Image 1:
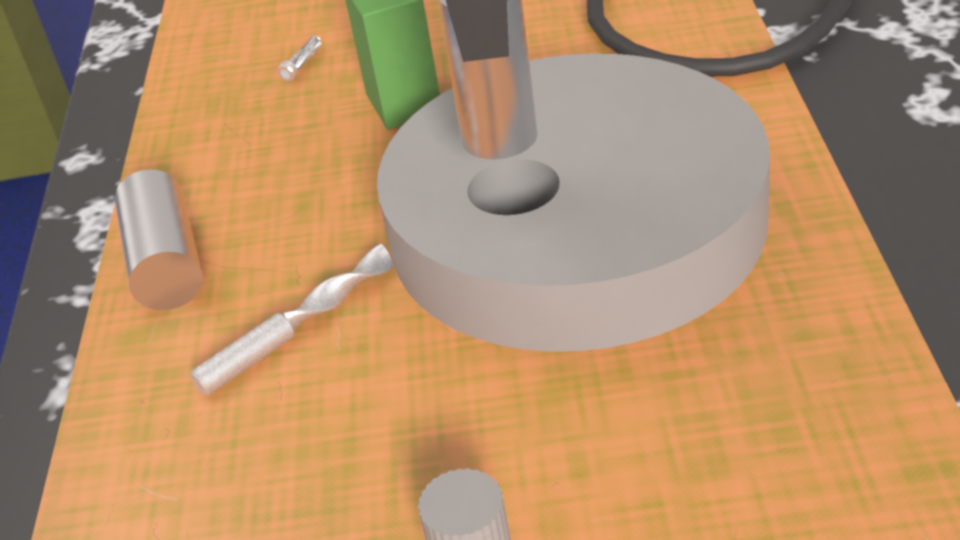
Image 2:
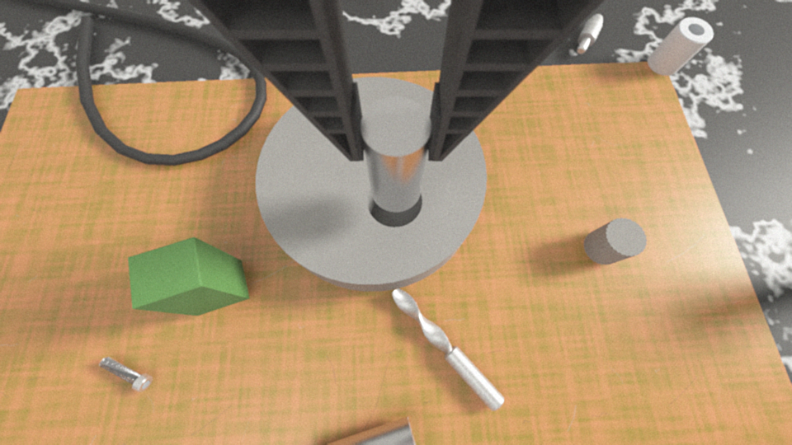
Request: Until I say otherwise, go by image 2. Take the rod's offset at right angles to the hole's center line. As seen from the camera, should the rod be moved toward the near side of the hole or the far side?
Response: far
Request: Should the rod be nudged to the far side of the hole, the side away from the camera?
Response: Yes
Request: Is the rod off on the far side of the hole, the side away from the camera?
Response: No
